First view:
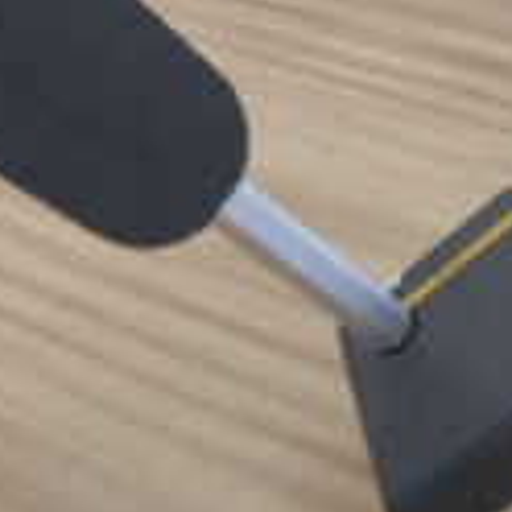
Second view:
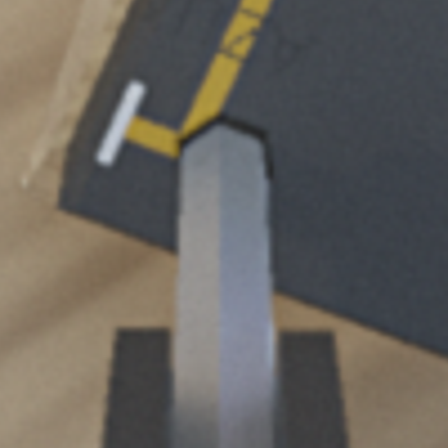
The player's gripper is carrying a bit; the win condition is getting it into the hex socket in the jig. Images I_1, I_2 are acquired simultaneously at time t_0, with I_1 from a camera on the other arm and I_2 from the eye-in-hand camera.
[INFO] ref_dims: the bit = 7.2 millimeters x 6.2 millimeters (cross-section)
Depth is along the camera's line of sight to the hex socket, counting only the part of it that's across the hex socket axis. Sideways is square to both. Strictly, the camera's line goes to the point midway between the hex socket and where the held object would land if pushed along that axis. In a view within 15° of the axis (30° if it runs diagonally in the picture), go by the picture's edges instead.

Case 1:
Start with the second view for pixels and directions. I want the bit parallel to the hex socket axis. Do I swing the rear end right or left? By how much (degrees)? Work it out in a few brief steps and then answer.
Tip at [224, 163]
30 mm back along its center line: [225, 369]
If it were straight, that would be at [225, 369]
The difference has a component of 0.3 px left
At about 15.08 px/mm, that's 0.3 / 15.08 = 0.0 mm
Its rear end leans asin(0.0 / 30) = 0° that way
Answer: 0°
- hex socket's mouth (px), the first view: [395, 330]
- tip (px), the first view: [394, 331]
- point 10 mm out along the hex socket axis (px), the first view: [348, 293]
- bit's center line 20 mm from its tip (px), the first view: [295, 254]
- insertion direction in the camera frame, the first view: [0.68, 0.49, 0.54]
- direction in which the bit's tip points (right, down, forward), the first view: [0.68, 0.49, 0.54]
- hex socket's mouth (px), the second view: [223, 160]
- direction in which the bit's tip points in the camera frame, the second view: [0.06, -0.32, 0.95]
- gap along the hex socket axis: 0.2 mm
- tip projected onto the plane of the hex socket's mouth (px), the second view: [224, 162]
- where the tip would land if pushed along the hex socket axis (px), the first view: [395, 331]
